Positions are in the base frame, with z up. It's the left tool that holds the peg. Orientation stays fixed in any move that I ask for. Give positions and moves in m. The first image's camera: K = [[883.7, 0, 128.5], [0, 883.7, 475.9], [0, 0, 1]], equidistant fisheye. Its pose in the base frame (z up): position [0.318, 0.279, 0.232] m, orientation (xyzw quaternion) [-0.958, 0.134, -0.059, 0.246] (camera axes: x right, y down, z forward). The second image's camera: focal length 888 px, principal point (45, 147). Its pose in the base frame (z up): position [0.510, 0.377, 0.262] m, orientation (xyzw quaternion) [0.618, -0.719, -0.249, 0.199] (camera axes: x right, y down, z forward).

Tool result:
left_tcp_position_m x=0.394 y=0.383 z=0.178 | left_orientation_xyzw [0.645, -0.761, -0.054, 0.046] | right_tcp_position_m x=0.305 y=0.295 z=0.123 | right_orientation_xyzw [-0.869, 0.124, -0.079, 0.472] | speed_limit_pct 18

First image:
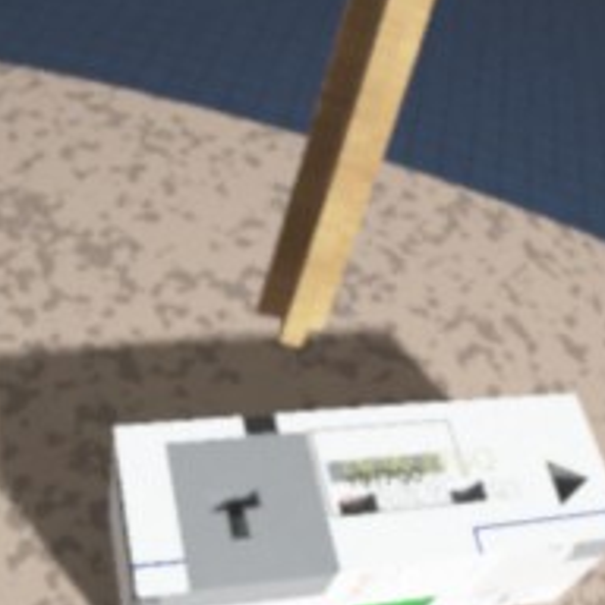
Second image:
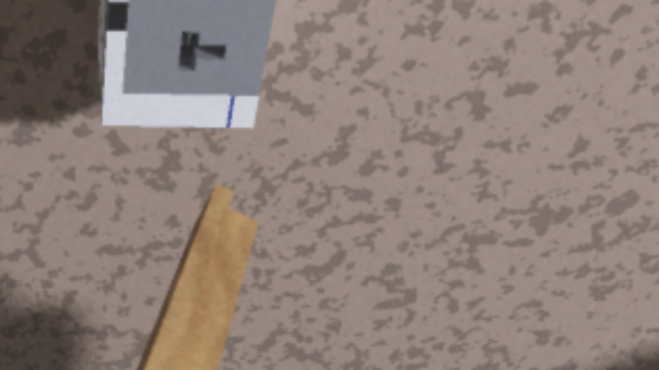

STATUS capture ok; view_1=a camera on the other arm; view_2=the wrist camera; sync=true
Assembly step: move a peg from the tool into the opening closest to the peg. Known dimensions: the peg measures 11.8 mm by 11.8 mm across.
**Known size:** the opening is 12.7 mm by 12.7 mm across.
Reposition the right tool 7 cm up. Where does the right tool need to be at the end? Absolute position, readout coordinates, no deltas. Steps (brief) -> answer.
Now at x=0.305 y=0.295 z=0.123
Move by x=0.000 y=0.000 z=0.070
x: 0.305 + 0.000 = 0.305
y: 0.295 + 0.000 = 0.295
z: 0.123 + 0.070 = 0.193
Answer: x=0.305 y=0.295 z=0.193
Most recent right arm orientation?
[-0.869, 0.124, -0.079, 0.472]
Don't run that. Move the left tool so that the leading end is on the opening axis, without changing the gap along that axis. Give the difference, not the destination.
x=0.000 y=-0.002 z=0.000
